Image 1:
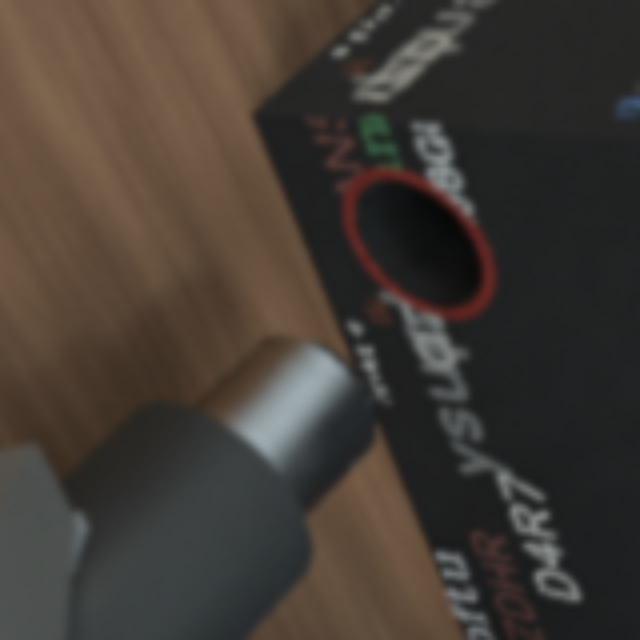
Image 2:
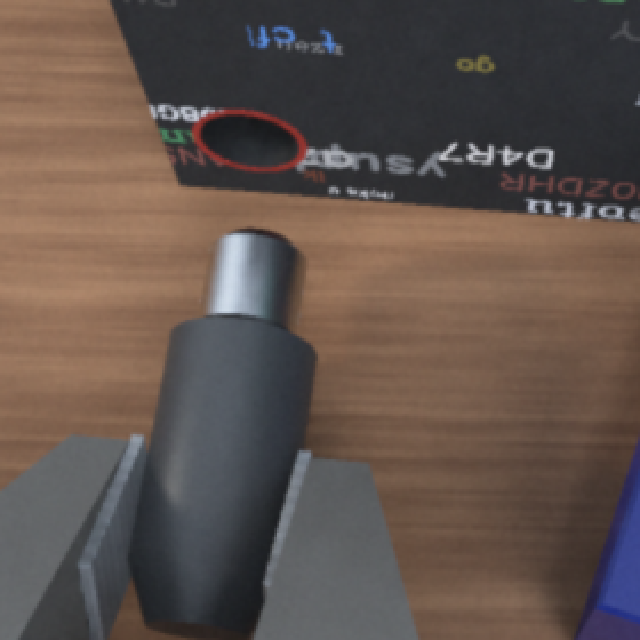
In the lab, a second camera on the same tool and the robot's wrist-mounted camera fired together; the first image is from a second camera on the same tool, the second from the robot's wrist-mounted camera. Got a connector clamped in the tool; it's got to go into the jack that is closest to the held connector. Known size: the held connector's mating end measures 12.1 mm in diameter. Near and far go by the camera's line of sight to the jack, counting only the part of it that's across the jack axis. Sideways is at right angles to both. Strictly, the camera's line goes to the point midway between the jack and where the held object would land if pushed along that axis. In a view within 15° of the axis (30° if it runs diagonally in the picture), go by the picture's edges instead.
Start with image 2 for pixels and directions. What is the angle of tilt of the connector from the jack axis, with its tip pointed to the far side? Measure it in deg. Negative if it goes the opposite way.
0
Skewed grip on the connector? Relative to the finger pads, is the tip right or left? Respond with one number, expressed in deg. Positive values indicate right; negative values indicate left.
0
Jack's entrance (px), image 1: [417, 244]
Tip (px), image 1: [326, 383]
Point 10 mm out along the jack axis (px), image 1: [346, 317]
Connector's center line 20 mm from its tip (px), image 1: [166, 546]
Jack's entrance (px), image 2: [249, 141]
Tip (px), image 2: [261, 244]
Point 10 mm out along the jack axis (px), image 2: [238, 210]
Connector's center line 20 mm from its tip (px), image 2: [236, 394]
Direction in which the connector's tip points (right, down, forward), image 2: [0.10, -0.93, 0.35]
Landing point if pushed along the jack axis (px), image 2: [276, 144]
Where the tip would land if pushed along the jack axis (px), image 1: [428, 279]
